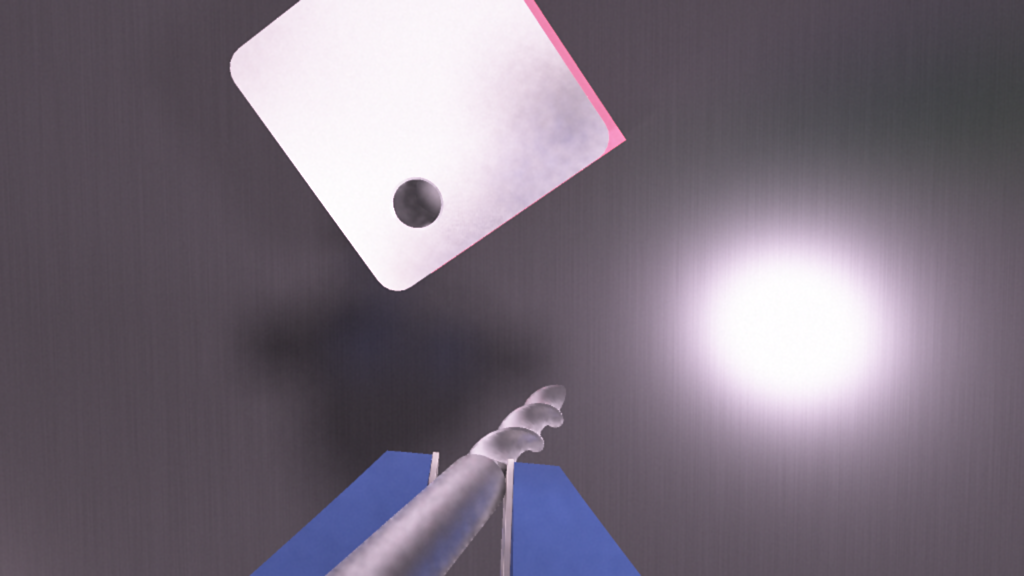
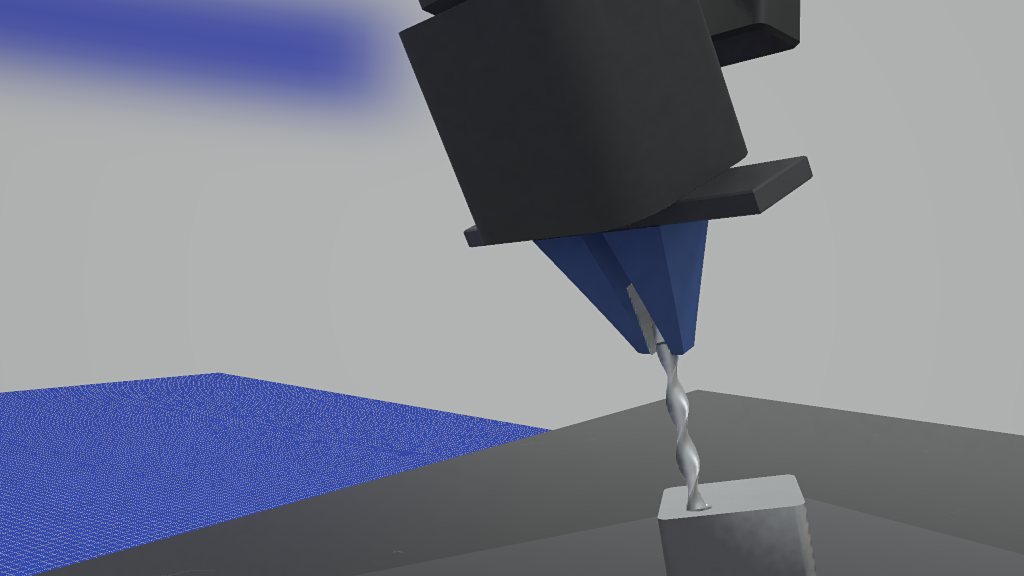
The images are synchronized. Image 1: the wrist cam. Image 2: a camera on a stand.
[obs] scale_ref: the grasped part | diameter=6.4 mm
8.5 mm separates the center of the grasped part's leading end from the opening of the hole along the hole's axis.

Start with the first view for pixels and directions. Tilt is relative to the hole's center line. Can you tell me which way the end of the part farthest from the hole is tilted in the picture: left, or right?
Left
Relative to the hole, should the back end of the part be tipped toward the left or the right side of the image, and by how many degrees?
Toward the right side, 9 degrees
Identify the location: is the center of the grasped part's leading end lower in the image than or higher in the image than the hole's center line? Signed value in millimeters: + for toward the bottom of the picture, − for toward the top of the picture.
30.5
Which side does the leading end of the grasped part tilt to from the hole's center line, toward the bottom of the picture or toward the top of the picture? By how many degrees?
down, 9 degrees
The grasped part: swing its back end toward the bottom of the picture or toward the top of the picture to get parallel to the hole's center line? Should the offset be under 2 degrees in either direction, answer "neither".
down
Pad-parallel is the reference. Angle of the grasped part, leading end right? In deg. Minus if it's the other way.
14
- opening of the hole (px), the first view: (416, 204)
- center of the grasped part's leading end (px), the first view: (553, 402)
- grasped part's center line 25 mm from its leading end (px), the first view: (521, 436)
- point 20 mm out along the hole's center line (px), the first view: (391, 219)
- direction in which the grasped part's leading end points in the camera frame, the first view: [0.22, -0.05, 0.97]
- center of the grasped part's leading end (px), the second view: (696, 509)
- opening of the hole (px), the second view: (698, 508)
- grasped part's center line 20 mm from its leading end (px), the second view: (683, 438)
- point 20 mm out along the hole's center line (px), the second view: (689, 445)
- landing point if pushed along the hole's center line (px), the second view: (701, 539)
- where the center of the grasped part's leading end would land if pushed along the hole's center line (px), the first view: (554, 385)
